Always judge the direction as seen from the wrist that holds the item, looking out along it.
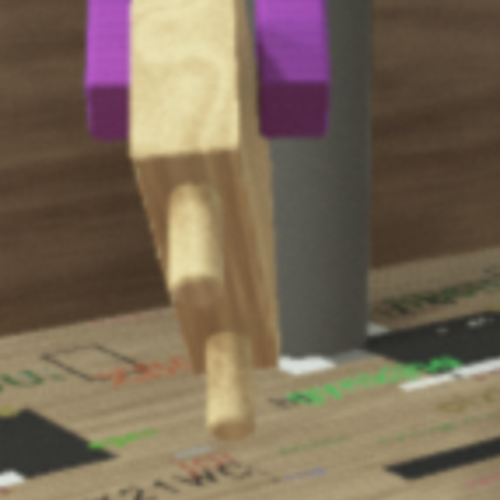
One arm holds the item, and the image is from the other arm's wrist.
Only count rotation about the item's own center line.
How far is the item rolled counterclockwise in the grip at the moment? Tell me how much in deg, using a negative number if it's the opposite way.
-8
